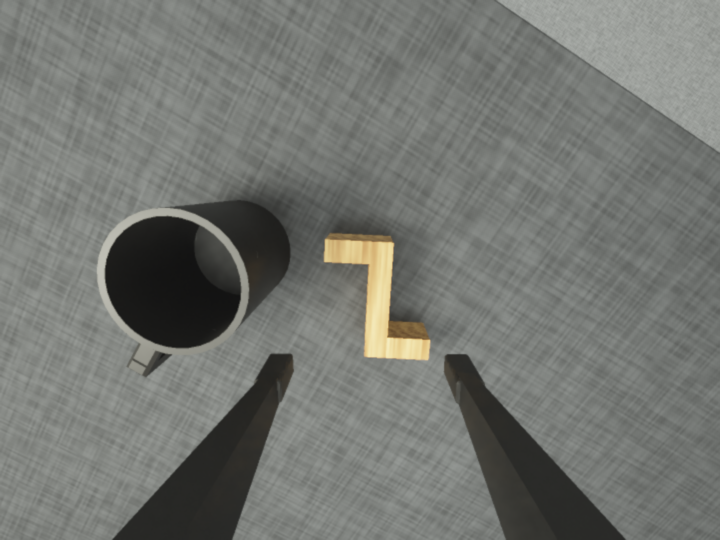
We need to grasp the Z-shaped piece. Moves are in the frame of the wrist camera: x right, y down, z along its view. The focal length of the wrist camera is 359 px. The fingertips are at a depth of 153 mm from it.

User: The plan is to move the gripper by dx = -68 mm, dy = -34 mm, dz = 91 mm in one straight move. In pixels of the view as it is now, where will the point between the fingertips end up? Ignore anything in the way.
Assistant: (264, 278)

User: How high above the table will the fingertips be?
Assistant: 21 mm

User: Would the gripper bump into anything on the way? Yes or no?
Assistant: Yes

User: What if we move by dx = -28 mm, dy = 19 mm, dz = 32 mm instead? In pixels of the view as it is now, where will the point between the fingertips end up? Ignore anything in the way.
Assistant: (312, 383)

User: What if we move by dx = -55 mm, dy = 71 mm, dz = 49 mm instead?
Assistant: (268, 468)

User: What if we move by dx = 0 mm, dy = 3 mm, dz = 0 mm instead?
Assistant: (368, 370)

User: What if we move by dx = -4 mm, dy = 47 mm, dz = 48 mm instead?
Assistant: (359, 424)

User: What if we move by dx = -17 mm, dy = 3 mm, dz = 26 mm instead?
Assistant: (332, 355)

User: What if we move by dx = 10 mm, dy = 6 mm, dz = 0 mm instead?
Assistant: (391, 377)

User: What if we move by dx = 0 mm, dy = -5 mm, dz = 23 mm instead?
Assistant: (367, 340)
